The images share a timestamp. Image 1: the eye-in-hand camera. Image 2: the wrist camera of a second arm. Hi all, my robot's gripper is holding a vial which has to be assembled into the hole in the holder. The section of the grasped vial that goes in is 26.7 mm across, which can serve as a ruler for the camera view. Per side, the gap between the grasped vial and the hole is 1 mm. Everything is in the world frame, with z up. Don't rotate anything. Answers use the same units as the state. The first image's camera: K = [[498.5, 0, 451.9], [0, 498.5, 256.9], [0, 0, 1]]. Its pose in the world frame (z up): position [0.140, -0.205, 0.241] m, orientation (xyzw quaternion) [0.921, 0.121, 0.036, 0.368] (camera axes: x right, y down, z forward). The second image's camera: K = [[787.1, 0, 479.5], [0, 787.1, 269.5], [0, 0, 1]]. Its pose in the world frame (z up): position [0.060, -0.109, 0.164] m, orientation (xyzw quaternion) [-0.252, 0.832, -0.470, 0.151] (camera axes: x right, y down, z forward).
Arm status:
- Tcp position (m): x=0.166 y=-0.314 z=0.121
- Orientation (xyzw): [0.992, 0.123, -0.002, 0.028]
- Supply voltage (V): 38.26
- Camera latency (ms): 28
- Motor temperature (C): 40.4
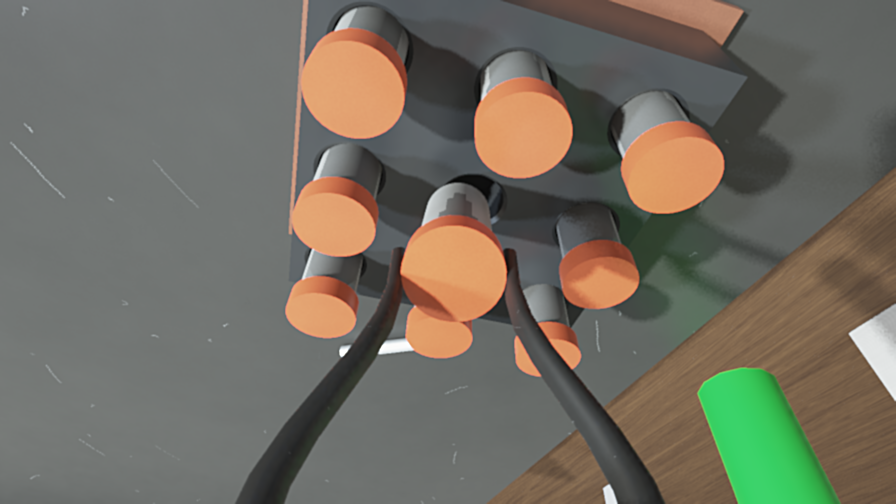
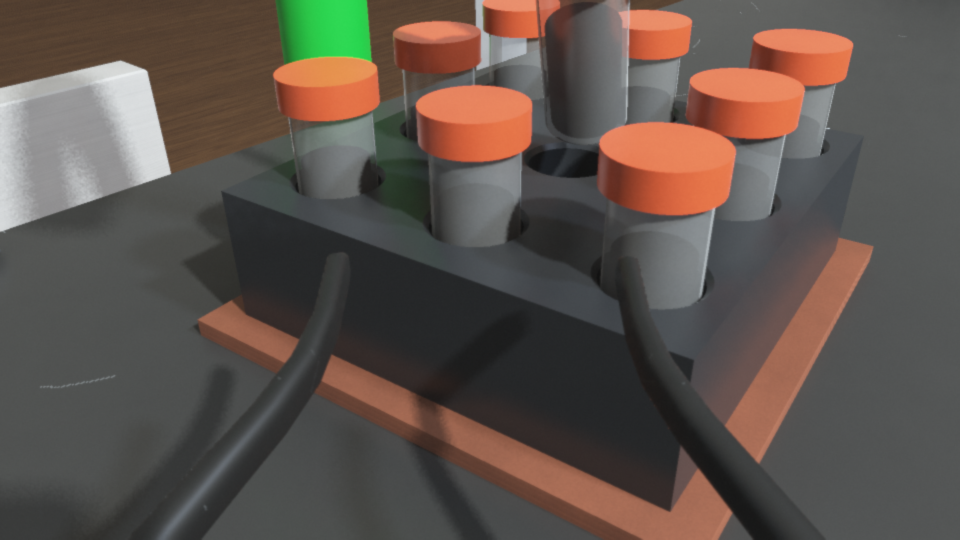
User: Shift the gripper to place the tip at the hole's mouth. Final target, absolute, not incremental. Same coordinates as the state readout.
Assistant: x=0.174 y=-0.320 z=0.103
